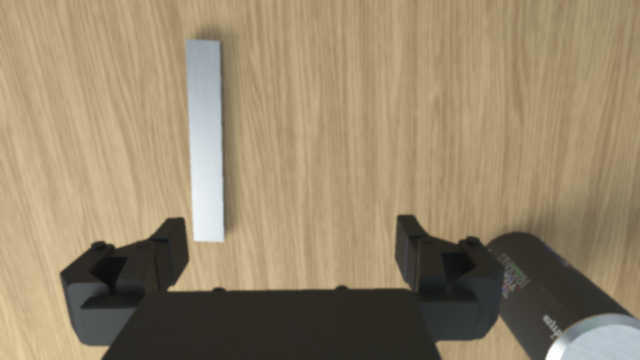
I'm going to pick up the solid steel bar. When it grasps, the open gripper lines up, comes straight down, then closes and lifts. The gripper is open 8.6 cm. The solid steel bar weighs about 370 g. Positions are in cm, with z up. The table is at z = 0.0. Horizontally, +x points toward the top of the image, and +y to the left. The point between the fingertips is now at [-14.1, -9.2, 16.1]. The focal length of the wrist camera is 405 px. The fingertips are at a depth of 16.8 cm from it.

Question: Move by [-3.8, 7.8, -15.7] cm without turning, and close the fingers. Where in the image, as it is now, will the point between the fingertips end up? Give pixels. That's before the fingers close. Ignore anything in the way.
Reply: [206, 197]

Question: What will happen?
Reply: It's held firmly, and lifts cleanly.

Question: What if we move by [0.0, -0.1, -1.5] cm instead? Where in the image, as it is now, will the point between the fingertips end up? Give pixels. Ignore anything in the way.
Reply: [296, 223]

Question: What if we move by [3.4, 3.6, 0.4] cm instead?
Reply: [194, 161]

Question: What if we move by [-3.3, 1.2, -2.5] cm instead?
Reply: [271, 277]

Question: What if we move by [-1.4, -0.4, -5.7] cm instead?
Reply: [304, 216]

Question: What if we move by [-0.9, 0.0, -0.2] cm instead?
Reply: [292, 256]

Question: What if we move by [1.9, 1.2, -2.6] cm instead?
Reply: [267, 176]

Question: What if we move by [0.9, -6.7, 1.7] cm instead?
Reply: [469, 234]
